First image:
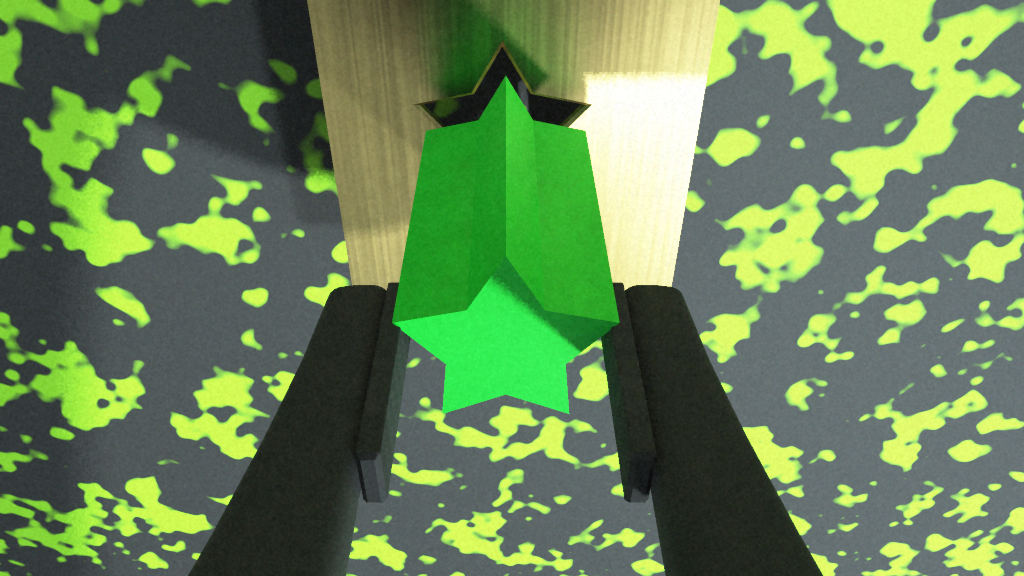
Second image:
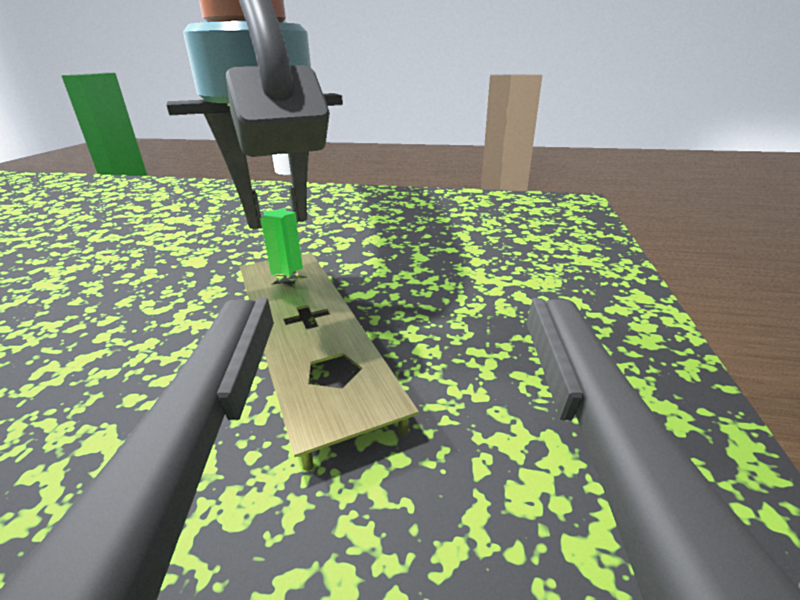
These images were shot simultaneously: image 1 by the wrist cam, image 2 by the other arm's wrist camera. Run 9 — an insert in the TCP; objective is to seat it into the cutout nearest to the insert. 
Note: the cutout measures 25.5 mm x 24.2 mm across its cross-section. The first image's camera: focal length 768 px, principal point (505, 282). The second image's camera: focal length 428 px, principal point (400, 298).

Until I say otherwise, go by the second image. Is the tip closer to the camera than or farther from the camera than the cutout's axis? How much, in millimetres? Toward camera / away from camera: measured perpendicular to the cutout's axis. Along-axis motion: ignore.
0.2 mm farther
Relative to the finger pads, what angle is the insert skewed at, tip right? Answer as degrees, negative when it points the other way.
0
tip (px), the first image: (505, 153)
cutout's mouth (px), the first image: (502, 131)
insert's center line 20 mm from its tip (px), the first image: (505, 228)
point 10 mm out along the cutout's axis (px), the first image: (502, 162)
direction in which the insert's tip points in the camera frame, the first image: [0.00, -0.62, 0.79]
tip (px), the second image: (286, 269)
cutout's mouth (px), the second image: (288, 278)
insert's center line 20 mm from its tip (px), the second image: (282, 244)
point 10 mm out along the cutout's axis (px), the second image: (286, 266)
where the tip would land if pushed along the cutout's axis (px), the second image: (287, 278)
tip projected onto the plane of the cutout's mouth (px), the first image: (505, 132)
